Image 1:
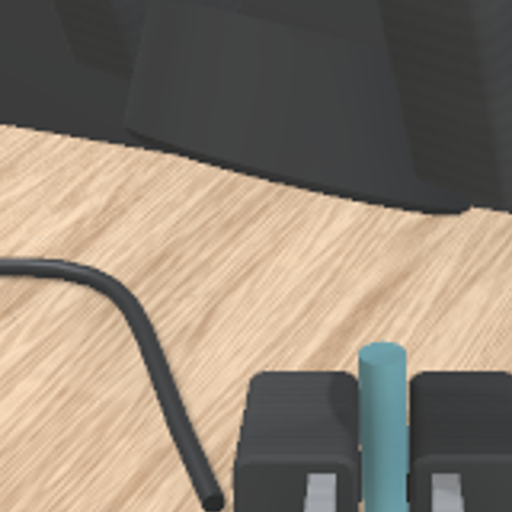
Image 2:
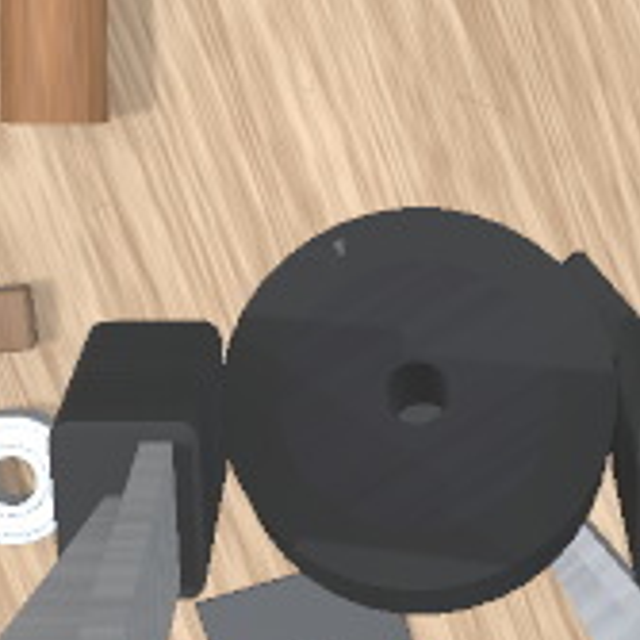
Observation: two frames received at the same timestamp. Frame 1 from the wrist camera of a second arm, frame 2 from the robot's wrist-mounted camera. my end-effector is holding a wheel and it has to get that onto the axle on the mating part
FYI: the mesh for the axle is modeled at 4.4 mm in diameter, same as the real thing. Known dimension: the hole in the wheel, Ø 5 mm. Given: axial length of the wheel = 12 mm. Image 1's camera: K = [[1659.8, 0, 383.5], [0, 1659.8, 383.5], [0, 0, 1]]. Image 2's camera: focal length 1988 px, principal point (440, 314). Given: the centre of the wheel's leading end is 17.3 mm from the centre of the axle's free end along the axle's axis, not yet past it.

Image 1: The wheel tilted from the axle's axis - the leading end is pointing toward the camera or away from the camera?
Toward

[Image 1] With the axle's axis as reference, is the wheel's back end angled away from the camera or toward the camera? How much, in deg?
Away, 19°

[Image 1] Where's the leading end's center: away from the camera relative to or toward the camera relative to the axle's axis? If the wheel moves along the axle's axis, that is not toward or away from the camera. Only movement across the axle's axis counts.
Away

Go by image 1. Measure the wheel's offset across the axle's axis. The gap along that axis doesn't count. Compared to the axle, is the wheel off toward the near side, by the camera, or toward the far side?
Toward the far side, 1.4 mm.

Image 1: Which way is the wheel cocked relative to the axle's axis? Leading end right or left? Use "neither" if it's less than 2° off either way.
Left

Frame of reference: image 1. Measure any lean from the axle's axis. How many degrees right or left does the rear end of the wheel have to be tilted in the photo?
15° left.
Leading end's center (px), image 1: (296, 174)
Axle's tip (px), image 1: (382, 353)
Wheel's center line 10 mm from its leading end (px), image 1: (323, 60)
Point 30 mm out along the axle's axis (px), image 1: (375, 36)
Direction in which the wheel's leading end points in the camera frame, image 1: [-0.24, 0.95, 0.18]
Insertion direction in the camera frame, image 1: [0.02, 0.86, 0.51]
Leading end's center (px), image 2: (423, 432)
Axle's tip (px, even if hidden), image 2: (492, 359)
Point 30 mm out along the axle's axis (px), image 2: (501, 410)
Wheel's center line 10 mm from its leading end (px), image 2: (418, 399)
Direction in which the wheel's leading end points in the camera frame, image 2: [0.03, 0.32, 0.95]
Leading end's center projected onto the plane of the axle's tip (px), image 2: (425, 401)
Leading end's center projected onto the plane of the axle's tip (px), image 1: (304, 348)
